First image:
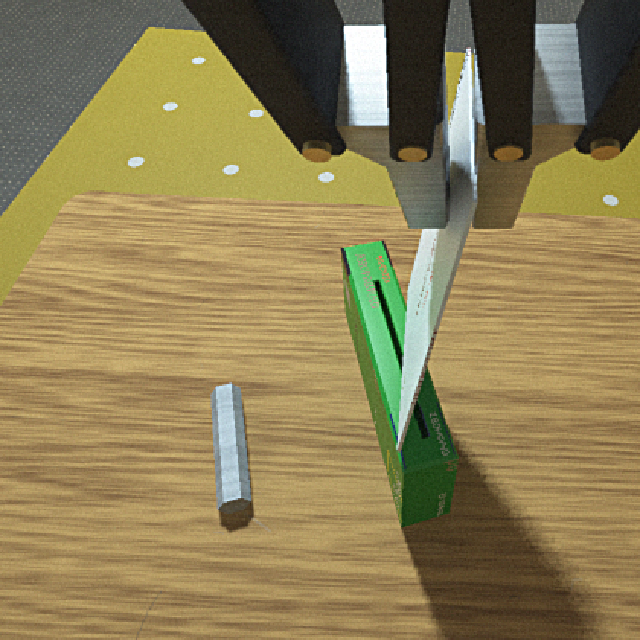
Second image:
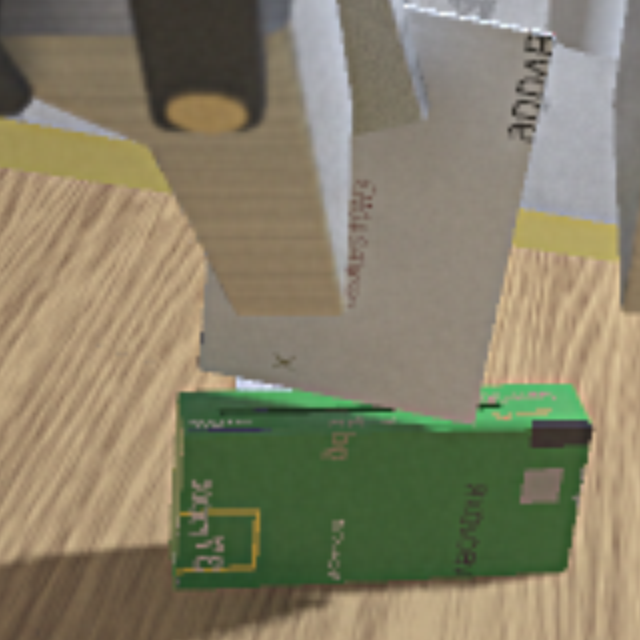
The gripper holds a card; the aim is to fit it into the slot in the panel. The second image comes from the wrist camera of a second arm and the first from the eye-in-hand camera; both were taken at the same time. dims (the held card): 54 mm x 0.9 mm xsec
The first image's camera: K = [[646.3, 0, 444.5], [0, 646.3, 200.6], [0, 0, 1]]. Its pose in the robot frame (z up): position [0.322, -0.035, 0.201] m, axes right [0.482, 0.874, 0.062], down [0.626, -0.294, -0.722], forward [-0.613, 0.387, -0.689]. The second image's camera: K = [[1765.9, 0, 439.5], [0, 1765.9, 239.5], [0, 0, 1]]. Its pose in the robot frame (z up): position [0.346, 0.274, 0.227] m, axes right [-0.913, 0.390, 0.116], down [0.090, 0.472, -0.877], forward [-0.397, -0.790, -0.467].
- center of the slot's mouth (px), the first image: (398, 351)
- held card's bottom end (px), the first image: (404, 362)
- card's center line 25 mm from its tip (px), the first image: (419, 306)
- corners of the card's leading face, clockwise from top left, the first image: (407, 293), (410, 293), (400, 447), (397, 446)
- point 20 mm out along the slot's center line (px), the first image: (399, 310)
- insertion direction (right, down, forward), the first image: [-0.06, 0.72, 0.69]
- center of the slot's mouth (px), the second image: (363, 408)
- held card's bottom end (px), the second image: (335, 396)
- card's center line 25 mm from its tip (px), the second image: (350, 295)
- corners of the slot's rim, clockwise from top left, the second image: (223, 408), (495, 402), (498, 407), (224, 413)
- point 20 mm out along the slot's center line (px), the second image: (373, 319)
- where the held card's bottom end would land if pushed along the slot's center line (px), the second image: (334, 409)
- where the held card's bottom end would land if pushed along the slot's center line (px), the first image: (404, 367)
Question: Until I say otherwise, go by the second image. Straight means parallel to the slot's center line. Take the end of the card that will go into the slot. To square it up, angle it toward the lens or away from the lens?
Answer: Toward the lens
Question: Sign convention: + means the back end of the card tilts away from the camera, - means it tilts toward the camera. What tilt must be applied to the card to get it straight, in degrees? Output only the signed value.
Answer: +8
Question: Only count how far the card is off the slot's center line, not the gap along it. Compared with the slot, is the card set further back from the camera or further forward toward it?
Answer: Further forward
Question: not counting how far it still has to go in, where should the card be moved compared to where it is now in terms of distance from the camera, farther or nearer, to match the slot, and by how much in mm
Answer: farther, 1.4 mm
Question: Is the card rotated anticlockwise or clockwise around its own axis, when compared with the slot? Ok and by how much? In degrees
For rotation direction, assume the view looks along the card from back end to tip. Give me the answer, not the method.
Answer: clockwise, 19 degrees
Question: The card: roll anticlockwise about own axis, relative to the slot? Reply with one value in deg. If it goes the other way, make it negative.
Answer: -19
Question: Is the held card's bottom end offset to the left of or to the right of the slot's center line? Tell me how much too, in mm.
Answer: left, 5.5 mm
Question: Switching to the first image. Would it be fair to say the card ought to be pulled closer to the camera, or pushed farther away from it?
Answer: pushed
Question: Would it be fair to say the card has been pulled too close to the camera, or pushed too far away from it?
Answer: pulled
